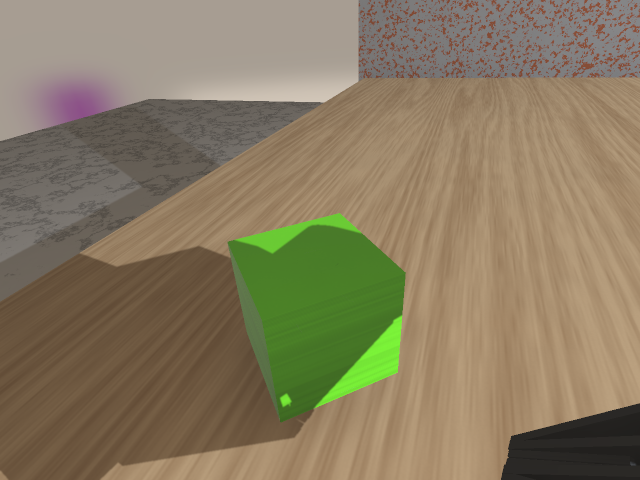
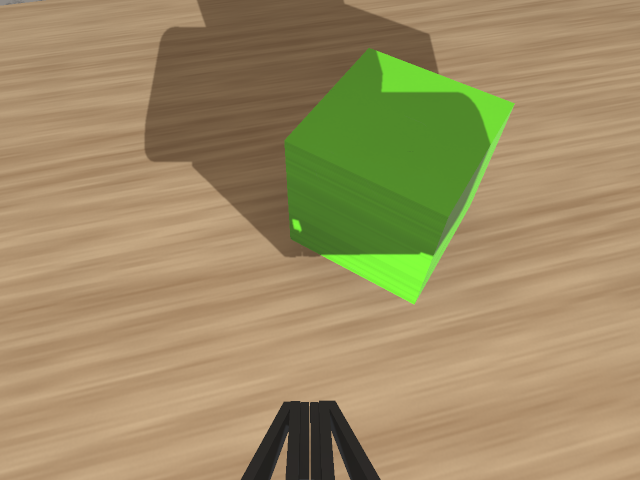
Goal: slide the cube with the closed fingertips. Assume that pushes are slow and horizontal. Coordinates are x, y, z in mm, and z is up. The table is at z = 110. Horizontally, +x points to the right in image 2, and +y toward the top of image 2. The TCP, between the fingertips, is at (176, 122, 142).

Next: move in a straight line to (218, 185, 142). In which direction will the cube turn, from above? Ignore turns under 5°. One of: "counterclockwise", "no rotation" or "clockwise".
counterclockwise
